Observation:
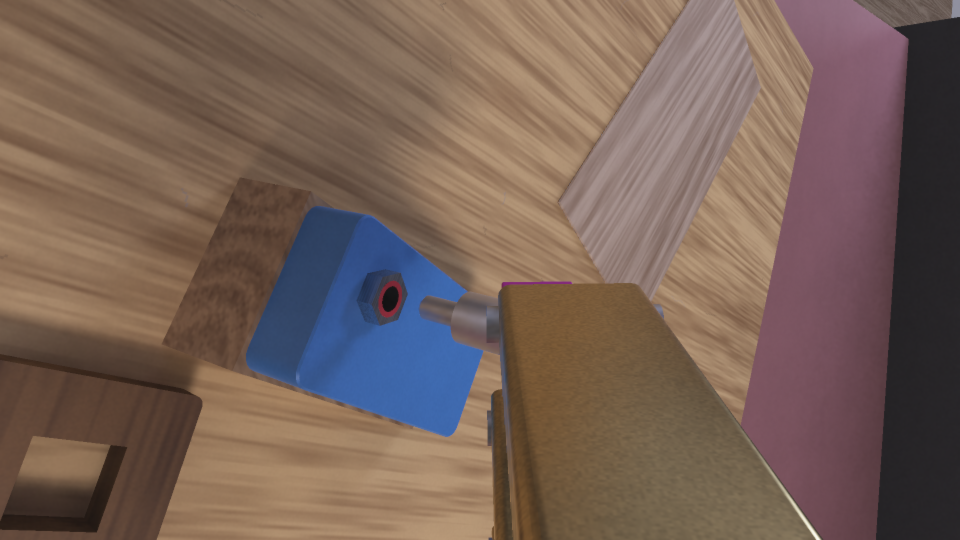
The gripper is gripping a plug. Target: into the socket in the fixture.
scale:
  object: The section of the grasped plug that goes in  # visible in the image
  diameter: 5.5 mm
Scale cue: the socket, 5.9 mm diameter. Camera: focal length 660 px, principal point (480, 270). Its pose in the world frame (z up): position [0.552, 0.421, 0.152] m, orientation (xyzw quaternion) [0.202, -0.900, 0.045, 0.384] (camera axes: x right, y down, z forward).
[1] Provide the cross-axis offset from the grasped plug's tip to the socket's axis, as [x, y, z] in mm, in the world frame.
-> [3.6, 0.9, 1.0]
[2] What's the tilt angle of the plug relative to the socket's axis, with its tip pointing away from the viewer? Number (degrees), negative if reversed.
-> 0
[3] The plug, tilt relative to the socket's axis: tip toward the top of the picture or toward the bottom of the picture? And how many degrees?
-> 0°
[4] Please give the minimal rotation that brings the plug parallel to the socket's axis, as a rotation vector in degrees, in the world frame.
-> [0, 0, 0]
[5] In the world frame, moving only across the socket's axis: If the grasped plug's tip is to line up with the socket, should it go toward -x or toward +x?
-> +x
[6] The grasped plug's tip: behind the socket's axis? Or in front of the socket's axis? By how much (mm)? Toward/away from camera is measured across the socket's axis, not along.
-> 3.8 mm behind
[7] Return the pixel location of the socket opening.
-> (390, 299)
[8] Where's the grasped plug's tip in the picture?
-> (423, 306)
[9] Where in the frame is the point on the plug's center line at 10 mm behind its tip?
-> (461, 316)
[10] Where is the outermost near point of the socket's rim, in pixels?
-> (382, 297)
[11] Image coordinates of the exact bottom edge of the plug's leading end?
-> (421, 314)
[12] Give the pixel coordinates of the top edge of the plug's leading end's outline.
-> (425, 298)
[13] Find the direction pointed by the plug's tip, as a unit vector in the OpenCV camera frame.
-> [-0.85, -0.19, 0.49]
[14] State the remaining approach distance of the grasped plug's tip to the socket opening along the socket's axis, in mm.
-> 6.5 mm
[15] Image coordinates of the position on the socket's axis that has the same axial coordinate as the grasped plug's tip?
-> (414, 305)
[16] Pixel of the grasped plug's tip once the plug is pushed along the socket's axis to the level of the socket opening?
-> (400, 300)
